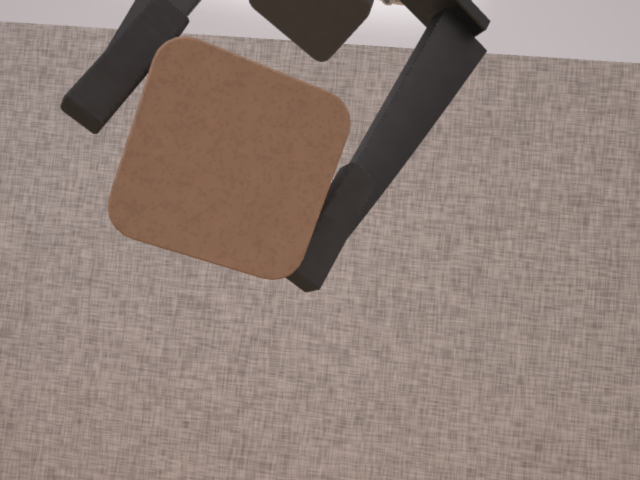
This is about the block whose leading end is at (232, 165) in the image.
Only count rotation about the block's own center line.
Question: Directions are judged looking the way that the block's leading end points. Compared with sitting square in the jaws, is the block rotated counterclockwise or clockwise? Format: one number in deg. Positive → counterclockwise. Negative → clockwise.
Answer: -19
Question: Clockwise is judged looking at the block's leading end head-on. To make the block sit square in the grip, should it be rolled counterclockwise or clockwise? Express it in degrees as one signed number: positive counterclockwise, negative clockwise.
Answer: -19
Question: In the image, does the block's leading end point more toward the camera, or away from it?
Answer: Toward
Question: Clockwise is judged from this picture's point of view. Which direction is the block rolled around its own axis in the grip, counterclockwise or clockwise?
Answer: Counterclockwise
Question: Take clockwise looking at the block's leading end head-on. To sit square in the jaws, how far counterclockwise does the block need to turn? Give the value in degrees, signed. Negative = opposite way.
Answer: -19
